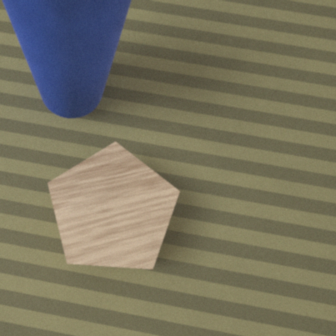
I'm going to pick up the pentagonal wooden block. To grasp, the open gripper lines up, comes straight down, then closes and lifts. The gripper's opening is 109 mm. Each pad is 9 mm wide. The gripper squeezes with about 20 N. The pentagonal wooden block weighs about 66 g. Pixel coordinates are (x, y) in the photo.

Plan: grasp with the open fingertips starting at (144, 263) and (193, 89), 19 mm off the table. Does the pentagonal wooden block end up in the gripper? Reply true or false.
false
